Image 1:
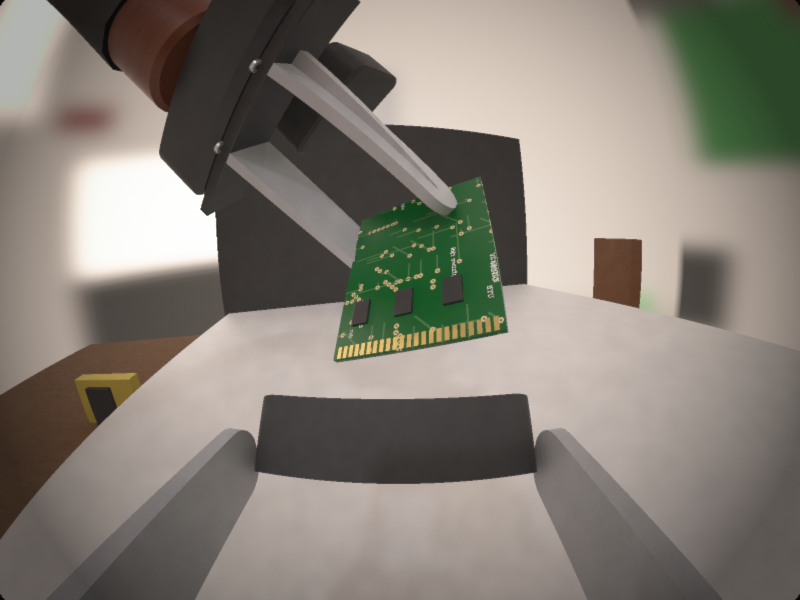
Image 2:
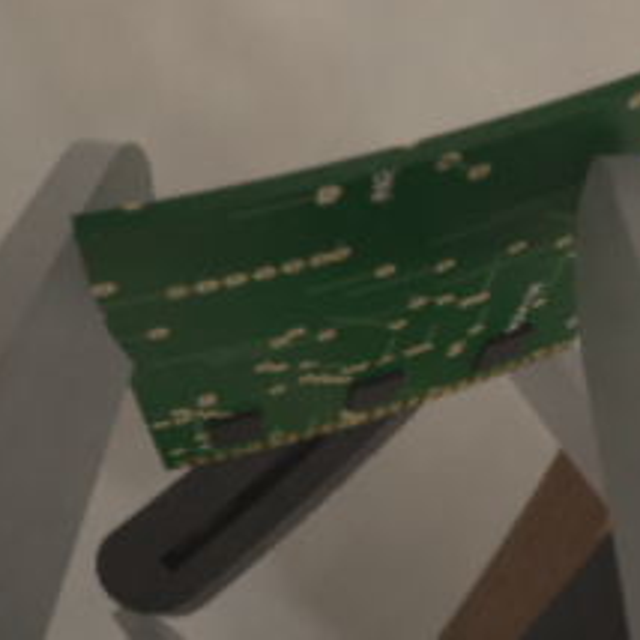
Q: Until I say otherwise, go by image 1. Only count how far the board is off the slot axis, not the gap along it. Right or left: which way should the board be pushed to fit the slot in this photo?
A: It should be pushed to the left.
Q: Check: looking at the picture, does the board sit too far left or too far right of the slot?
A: Too far right
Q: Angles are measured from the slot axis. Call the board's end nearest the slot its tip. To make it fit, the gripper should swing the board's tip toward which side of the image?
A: Right
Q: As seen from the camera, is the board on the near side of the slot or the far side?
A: near
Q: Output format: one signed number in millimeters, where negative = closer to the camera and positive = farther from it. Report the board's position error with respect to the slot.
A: -4.6
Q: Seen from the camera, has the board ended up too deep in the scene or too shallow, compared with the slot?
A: Too shallow
